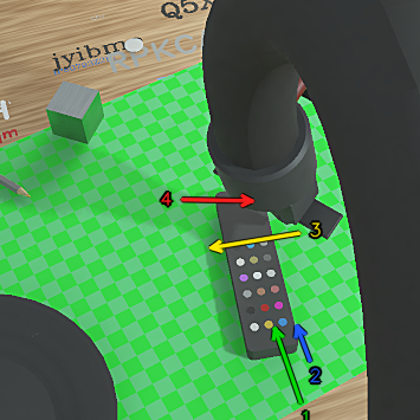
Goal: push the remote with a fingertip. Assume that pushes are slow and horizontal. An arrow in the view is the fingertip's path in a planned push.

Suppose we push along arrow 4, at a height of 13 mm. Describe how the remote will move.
It slides, and turns clockwise by about 20° (seen from above).
